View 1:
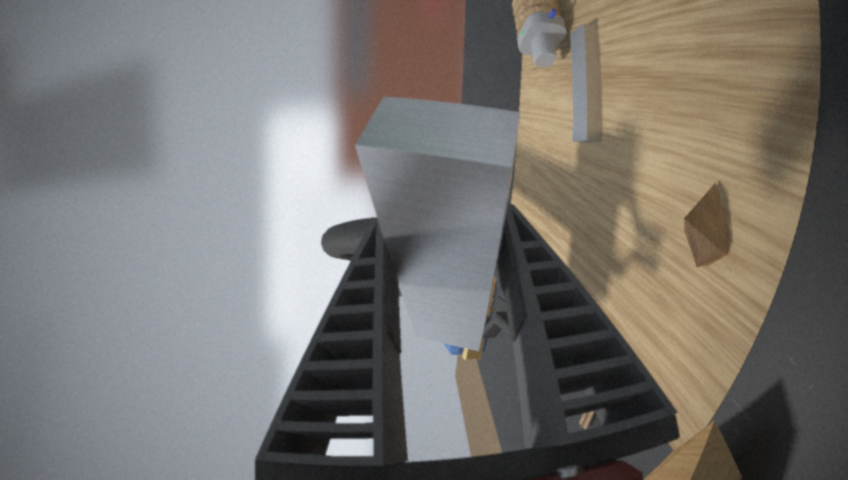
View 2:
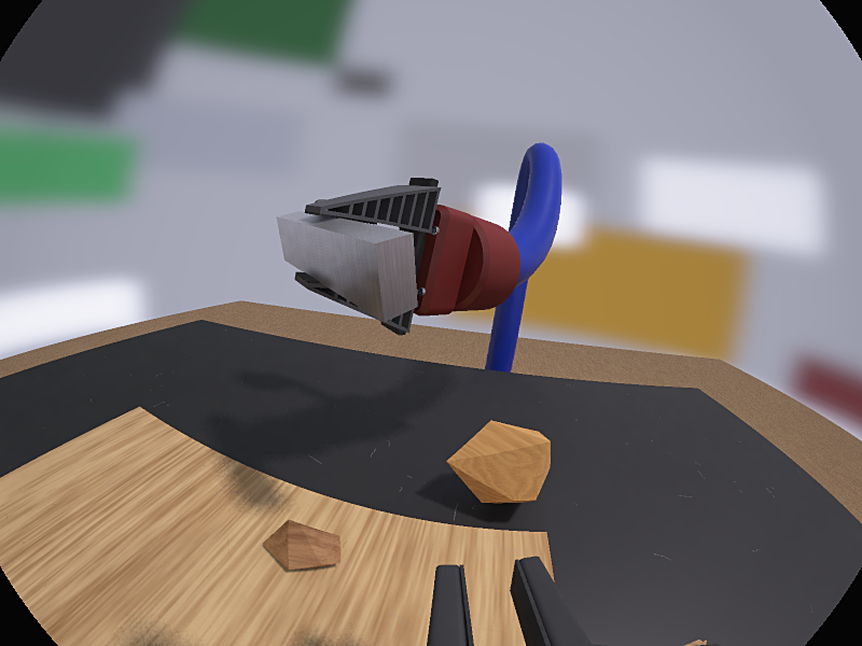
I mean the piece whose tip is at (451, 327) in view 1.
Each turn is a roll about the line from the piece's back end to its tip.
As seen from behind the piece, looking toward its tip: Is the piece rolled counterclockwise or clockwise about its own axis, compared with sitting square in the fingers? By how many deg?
20 deg clockwise
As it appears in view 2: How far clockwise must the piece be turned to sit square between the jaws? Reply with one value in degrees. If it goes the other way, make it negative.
20
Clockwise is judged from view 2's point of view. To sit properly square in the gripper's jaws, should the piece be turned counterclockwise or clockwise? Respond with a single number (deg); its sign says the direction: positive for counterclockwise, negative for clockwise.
-20
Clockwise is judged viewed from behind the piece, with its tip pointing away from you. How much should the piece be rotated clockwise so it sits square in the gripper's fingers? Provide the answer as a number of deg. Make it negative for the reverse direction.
-20
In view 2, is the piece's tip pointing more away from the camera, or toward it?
toward
